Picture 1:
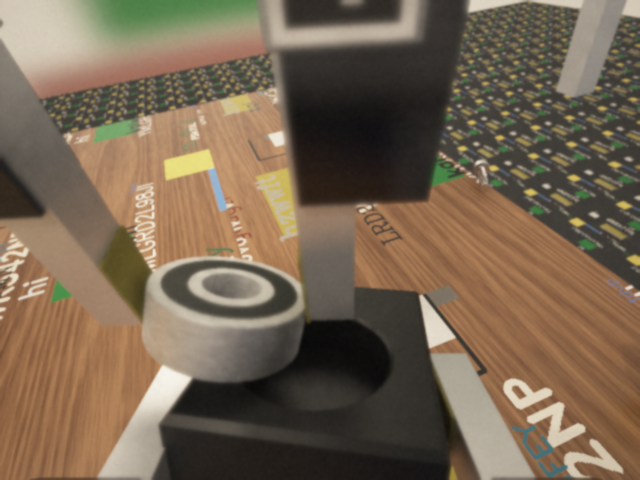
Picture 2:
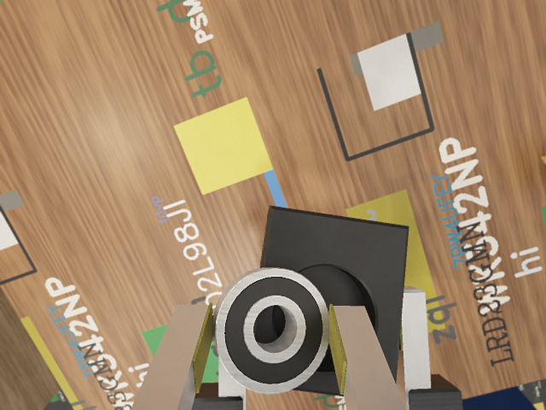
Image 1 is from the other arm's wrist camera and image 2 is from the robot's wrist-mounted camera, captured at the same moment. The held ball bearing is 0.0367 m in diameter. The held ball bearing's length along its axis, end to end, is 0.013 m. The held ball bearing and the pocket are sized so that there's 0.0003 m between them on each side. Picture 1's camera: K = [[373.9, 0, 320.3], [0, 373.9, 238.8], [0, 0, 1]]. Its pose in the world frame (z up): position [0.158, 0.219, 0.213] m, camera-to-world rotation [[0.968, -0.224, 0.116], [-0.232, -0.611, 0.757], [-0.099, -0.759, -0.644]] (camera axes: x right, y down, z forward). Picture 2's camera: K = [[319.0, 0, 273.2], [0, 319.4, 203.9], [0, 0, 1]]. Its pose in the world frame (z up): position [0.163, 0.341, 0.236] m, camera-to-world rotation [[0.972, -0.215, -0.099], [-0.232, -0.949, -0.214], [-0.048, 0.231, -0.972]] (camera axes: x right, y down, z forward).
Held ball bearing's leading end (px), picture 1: (225, 332)
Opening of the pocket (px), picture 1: (314, 350)
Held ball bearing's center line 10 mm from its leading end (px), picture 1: (230, 295)
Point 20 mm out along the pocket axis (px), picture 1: (314, 276)
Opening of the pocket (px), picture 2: (325, 318)
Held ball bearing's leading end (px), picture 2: (266, 322)
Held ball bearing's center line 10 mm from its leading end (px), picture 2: (273, 327)
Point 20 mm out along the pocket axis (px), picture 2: (340, 333)
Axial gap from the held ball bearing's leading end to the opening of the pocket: 5 mm
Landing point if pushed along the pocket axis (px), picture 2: (265, 318)
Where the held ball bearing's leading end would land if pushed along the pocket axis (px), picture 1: (226, 348)
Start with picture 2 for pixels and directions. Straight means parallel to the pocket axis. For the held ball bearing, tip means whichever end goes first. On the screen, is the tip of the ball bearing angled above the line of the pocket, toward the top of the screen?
No
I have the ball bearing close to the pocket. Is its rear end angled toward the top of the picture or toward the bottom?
Top
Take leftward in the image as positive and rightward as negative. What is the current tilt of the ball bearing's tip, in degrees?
12°
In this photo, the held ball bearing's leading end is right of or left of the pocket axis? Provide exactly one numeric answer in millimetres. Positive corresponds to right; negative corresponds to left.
-22
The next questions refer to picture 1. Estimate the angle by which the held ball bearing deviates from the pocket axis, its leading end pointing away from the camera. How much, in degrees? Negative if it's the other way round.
-1
